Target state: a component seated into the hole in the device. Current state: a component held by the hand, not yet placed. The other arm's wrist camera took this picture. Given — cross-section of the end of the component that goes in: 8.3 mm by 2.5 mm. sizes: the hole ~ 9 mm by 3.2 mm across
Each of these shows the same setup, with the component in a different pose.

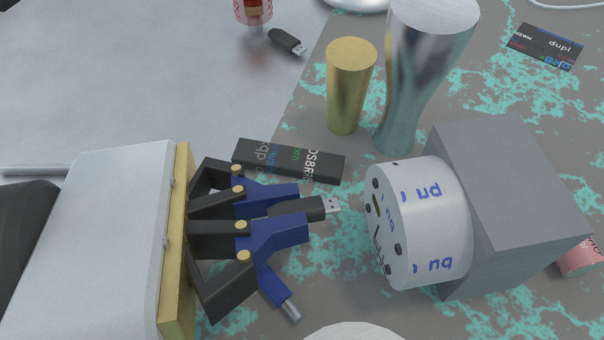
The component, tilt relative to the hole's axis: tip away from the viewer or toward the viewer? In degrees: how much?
away, 1°
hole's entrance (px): [376, 205]
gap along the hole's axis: 16 mm

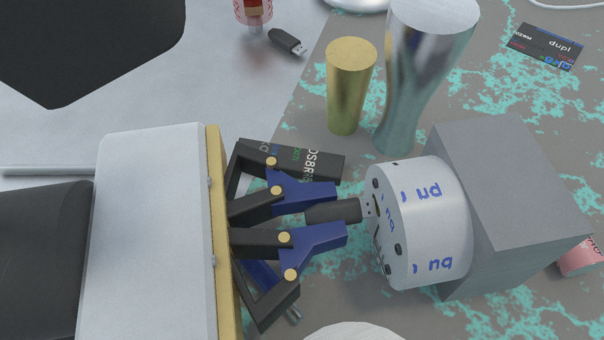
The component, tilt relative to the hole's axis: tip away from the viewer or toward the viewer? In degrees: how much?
0°
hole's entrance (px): [376, 205]
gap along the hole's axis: 0 mm

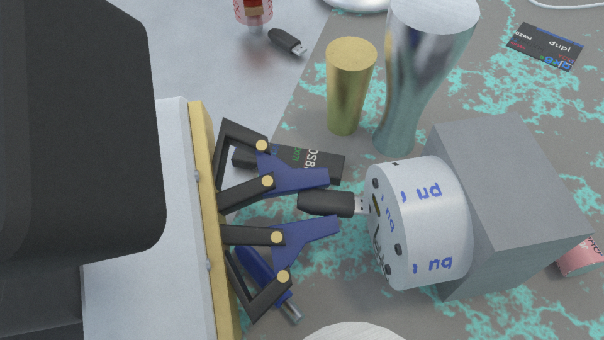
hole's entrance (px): [376, 205]
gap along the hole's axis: 3 mm

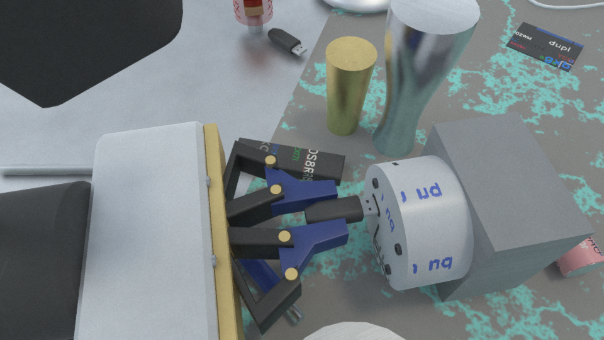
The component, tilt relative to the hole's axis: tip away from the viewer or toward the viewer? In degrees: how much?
0°
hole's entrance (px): [376, 205]
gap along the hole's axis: 0 mm

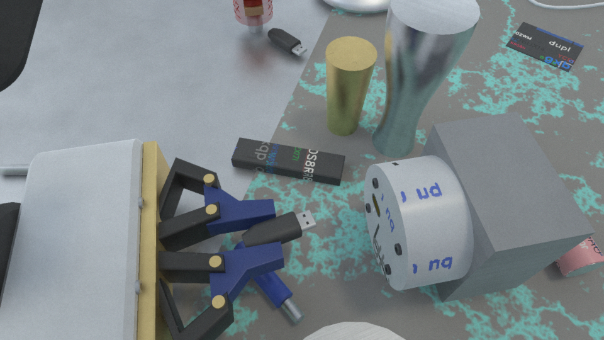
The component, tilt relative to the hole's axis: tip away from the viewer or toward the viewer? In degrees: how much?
away, 6°
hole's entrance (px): [376, 205]
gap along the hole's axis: 27 mm

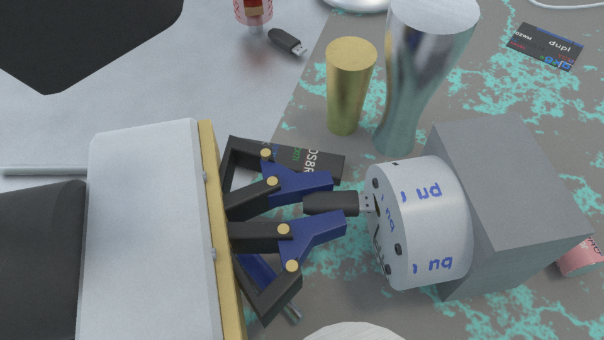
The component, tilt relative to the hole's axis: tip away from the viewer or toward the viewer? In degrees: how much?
toward, 5°
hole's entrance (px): [376, 205]
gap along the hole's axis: 1 mm

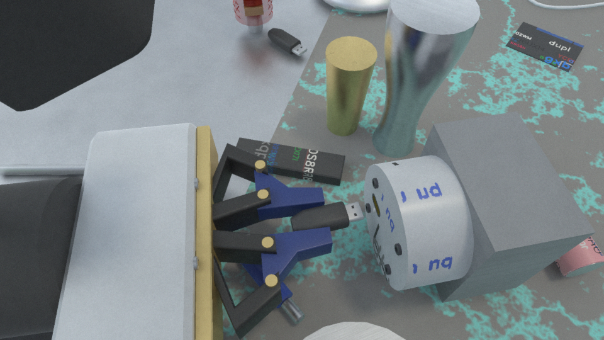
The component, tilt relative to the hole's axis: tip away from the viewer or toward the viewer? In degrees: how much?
away, 1°
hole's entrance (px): [376, 205]
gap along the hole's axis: 6 mm

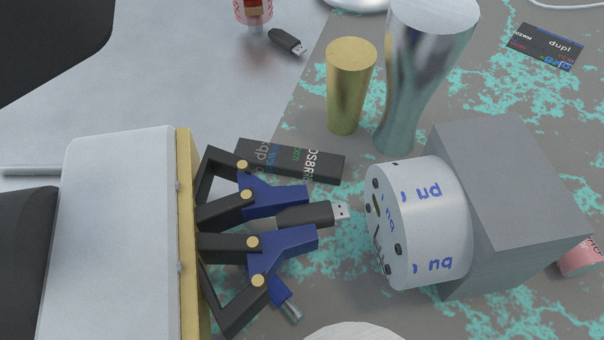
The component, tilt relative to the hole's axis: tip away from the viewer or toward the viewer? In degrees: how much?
0°
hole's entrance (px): [376, 205]
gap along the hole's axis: 12 mm
